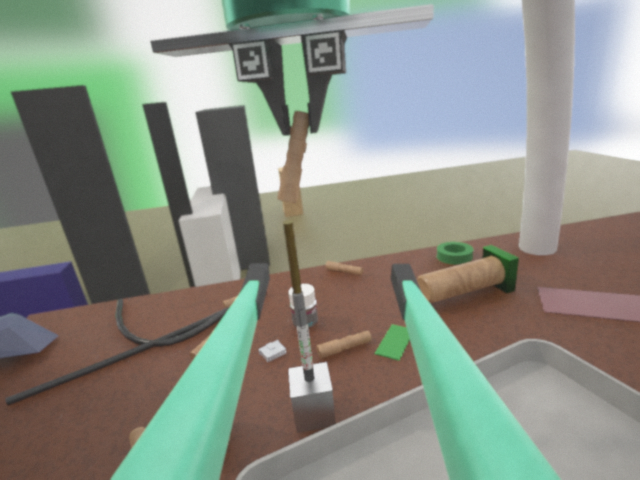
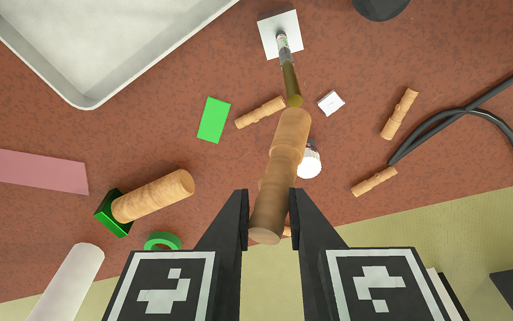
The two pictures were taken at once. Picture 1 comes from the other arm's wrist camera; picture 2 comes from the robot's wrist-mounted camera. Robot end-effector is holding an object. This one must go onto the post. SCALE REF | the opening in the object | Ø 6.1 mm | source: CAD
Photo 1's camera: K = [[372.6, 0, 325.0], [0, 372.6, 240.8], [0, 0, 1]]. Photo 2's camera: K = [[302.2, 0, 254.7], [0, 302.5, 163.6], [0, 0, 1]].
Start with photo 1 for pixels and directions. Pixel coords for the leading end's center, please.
[286, 201]
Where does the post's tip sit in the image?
[287, 222]
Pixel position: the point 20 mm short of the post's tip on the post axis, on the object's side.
[283, 188]
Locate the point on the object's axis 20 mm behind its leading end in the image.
[293, 165]
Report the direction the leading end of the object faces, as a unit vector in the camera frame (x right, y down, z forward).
[-0.19, 0.97, 0.17]
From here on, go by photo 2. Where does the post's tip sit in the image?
[295, 101]
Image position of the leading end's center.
[296, 118]
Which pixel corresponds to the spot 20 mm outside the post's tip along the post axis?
[300, 124]
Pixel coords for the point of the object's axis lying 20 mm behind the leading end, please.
[285, 158]
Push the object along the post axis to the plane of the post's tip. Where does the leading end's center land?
[293, 105]
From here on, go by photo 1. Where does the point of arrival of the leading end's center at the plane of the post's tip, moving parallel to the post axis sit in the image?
[289, 221]
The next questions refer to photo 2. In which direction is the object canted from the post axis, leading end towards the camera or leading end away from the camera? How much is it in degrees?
11° towards
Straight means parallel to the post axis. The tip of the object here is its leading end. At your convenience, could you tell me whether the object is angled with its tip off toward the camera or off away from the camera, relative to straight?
Toward
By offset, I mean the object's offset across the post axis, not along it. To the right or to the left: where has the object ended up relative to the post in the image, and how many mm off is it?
To the left, 1.0 mm
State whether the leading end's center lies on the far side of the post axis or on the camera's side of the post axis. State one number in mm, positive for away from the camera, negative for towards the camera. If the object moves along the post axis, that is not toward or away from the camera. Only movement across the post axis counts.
1.5
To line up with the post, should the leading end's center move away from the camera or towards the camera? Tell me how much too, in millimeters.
1.5 mm towards
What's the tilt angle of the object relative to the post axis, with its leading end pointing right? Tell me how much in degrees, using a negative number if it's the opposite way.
18
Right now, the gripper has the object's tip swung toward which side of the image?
Right
